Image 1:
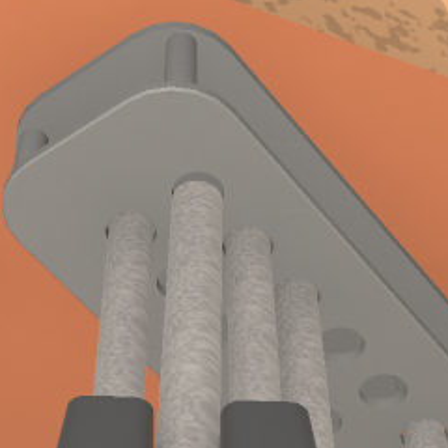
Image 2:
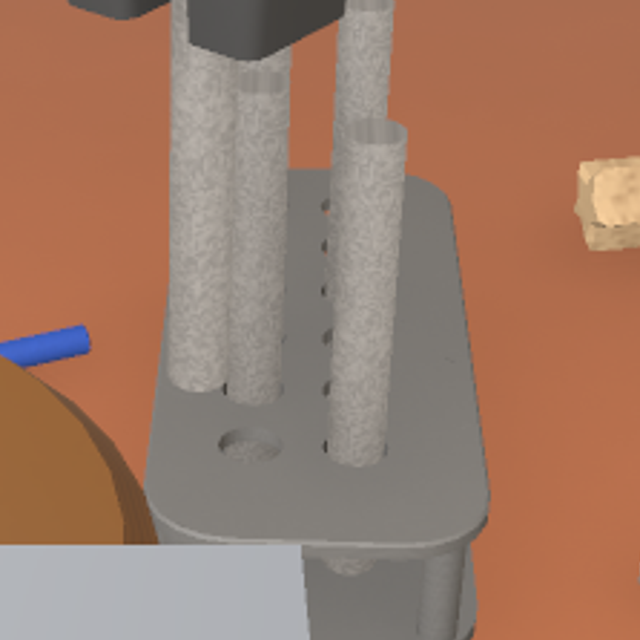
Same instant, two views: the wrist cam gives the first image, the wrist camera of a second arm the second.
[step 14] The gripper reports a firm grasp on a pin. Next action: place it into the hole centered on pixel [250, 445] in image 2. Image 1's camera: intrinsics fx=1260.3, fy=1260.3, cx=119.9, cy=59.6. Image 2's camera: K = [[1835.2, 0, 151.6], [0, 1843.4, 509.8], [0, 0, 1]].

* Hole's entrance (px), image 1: x=197, y=192
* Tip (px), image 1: x=197, y=200
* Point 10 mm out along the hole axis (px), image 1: x=197, y=234
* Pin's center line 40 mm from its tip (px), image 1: x=189, y=421
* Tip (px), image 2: x=198, y=375
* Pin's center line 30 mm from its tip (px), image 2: x=202, y=138
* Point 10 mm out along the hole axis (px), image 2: x=252, y=377
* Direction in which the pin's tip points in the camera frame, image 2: [0.00, 0.80, 0.60]
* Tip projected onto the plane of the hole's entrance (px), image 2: x=197, y=482
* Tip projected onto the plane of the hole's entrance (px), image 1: x=197, y=136
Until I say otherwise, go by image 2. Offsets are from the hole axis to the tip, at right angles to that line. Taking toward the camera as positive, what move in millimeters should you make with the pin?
-8 mm
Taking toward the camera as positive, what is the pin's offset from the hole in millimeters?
8 mm
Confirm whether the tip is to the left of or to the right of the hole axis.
Left
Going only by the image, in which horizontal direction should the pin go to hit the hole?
Rightward
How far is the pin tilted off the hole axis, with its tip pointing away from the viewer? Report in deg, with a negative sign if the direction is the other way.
0.7
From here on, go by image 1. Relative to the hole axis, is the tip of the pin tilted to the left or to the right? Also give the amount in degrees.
Right, 1.1 deg
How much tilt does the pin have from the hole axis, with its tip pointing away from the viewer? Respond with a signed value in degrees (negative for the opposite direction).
0.0
